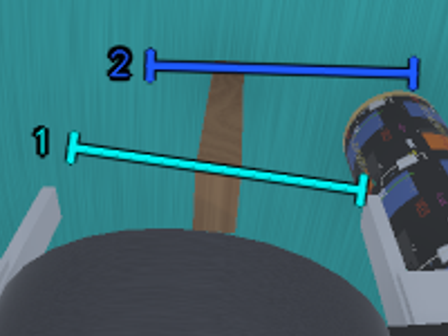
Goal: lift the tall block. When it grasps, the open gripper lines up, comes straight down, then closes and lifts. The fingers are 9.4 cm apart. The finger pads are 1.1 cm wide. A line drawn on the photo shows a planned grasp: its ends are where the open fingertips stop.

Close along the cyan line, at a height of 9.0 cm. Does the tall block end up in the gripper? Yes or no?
Yes
